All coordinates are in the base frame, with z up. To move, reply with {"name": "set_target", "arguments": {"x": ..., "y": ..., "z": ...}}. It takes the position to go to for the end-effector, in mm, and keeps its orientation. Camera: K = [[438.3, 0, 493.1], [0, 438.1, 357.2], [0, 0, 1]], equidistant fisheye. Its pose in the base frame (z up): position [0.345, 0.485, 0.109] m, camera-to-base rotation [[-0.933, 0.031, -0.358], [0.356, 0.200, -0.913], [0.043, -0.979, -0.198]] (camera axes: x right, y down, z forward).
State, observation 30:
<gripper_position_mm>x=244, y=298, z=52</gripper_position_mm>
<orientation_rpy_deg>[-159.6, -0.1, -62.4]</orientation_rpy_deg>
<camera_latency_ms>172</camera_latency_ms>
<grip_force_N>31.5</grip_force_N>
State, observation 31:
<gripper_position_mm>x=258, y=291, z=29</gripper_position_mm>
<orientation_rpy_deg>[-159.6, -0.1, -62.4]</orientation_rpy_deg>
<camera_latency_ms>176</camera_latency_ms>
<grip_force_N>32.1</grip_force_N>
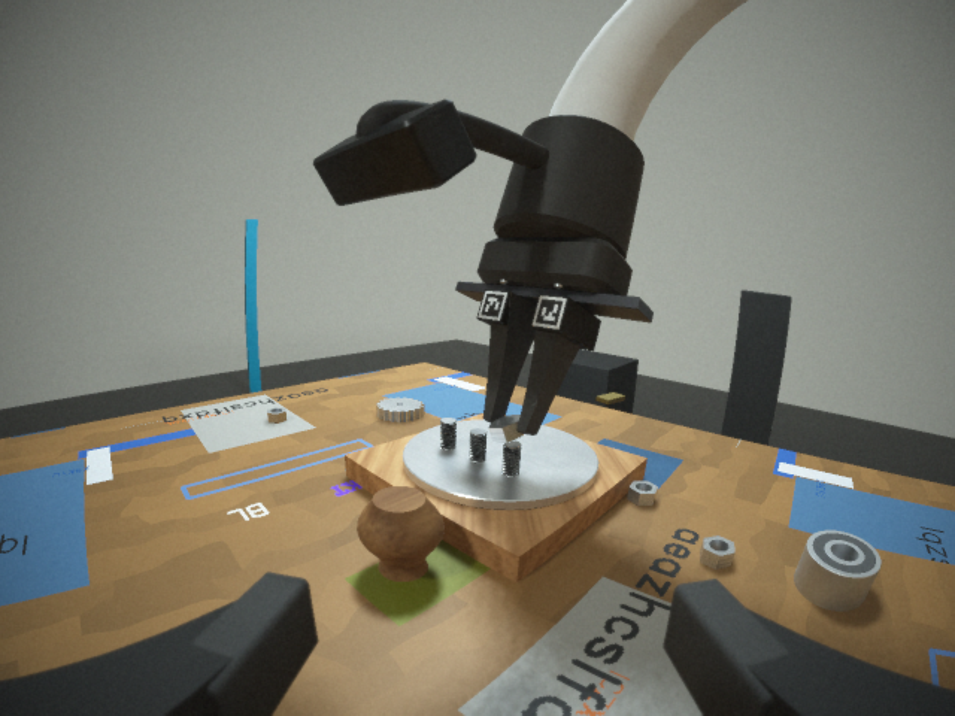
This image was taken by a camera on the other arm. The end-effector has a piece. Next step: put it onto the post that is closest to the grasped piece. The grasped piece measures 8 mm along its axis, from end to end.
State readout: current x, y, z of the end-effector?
x=258, y=291, z=29
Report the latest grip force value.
32.1 N
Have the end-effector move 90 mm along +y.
{"name": "set_target", "arguments": {"x": 258, "y": 381, "z": 29}}
